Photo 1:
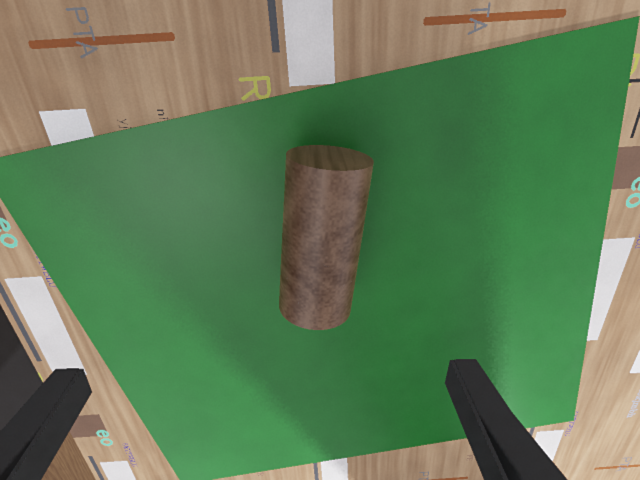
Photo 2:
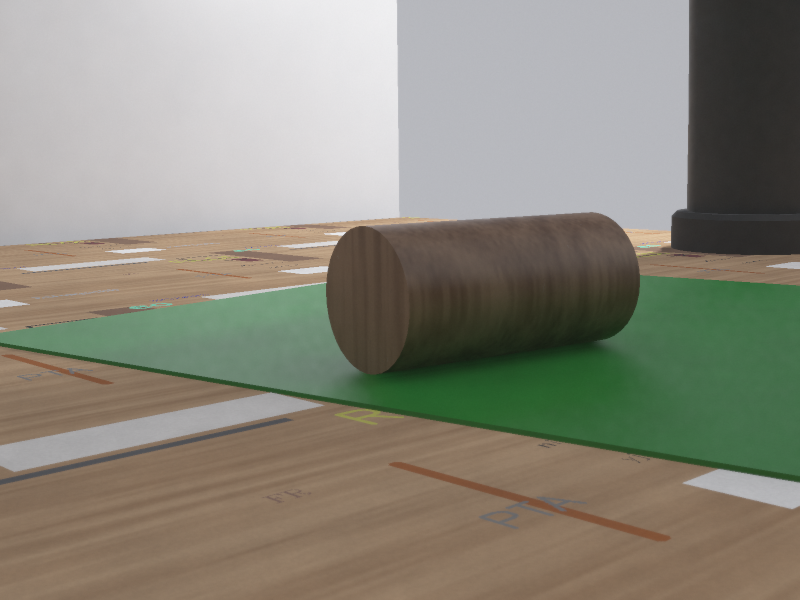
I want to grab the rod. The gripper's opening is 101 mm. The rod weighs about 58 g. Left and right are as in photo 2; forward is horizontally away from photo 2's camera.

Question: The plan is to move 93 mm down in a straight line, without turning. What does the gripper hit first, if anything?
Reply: Nothing
